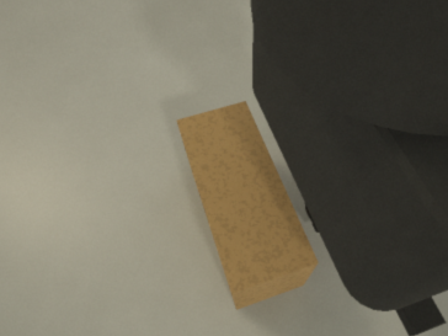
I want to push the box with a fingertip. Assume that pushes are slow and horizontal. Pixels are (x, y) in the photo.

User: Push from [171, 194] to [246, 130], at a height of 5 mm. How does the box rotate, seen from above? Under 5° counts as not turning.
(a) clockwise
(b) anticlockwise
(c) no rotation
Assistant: a
